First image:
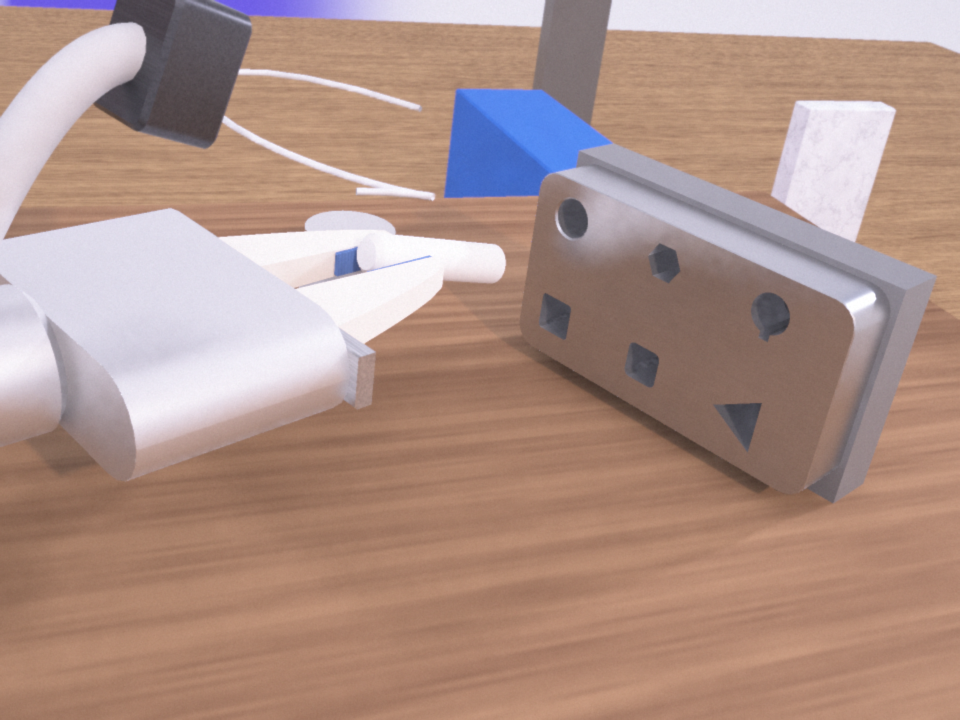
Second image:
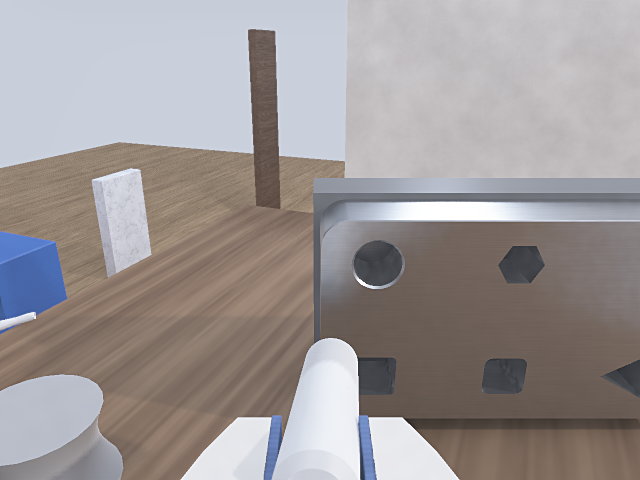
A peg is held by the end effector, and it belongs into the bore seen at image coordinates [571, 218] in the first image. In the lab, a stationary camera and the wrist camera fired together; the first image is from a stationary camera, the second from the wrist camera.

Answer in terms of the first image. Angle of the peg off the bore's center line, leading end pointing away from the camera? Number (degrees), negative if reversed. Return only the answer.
4

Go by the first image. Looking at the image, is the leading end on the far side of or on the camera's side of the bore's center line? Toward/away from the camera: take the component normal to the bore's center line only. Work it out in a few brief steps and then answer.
The first image: leading end at (495, 264), bore at (571, 218)
The second image: leading end at (331, 361), bore at (378, 265)
Let g be the gap along the axis, d the offset away from the first image's camera, and s the offset downward in the first image
s ≈ 8.5 mm
In the first image it looks 31.0 mm out along the axis: 0.69 g + 0.73 d - 0.01 s = 31.0
In the second image it looks -19.1 mm across the axis (right is positive): -0.96 d + 0.28 s = -19.1
Solving: g = 21.4 mm, d = 22.4 mm
Answer: far side

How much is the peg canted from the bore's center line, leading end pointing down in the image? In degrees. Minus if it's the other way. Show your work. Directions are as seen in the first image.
Leading end at (495, 264)
50 mm back along its center line: (390, 256)
If it were straight, that would be at (389, 294)
The difference has a component of 36.7 px up in the image
At about 2.99 px/mm, that's 36.7 / 2.99 = 12.3 mm
Its back end leans asin(12.3 / 50) = 14° that way, so its leading end points down in the image
Answer: 14

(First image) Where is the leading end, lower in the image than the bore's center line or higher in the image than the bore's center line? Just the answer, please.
lower
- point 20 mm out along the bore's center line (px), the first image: (533, 229)
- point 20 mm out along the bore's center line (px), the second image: (386, 295)
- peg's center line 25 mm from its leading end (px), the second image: (326, 401)
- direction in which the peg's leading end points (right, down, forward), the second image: [0.07, -0.11, 0.99]
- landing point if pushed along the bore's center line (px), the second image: (330, 321)
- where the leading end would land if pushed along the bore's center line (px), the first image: (535, 252)

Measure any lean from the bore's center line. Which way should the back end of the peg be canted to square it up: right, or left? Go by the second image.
It should be canted right.

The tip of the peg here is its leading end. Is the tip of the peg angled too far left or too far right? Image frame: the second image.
Too far right
